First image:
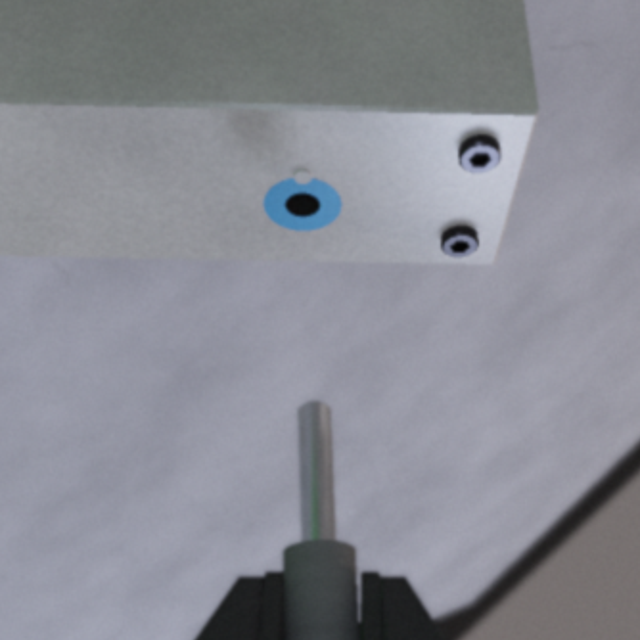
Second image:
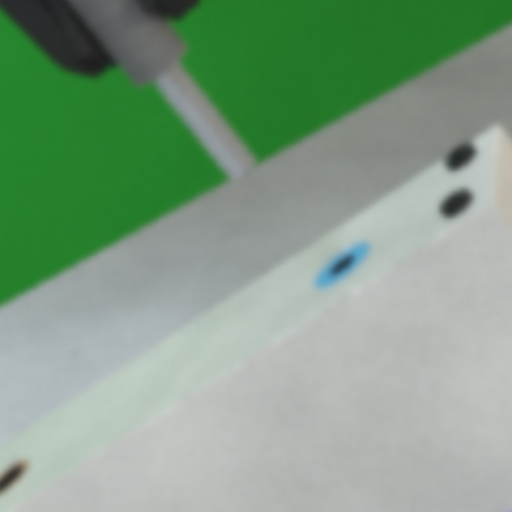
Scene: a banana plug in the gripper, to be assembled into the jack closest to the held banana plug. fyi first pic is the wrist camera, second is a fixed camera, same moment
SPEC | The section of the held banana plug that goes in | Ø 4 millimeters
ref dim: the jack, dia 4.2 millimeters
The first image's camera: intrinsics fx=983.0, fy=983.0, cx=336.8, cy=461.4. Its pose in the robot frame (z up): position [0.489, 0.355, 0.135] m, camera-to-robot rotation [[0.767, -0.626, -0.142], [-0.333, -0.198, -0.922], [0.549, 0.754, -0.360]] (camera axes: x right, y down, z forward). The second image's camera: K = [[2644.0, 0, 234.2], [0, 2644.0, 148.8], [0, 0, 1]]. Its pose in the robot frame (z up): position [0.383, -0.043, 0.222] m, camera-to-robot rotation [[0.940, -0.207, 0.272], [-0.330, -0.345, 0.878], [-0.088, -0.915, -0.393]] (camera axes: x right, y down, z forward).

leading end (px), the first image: (314, 405)
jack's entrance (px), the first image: (302, 204)
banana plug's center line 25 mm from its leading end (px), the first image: (321, 613)
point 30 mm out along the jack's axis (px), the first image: (300, 427)
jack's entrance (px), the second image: (342, 265)
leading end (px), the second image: (245, 171)
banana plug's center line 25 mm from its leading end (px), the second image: (127, 22)
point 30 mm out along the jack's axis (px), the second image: (204, 94)
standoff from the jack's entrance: 21.3 mm
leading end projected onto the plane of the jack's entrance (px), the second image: (345, 295)
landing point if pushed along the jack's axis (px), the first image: (314, 261)

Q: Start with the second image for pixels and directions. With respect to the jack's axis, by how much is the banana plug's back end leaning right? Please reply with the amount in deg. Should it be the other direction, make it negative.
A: +1

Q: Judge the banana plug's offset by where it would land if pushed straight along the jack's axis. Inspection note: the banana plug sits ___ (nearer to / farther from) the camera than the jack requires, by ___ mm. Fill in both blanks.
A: Nearer to, 10.4 mm

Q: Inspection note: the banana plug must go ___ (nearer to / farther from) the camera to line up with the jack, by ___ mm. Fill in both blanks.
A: Farther from, 10.4 mm

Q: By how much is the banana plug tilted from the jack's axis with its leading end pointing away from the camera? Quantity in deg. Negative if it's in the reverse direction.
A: +4

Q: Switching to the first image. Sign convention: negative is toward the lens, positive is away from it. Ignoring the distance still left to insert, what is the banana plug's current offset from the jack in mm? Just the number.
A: 10.5
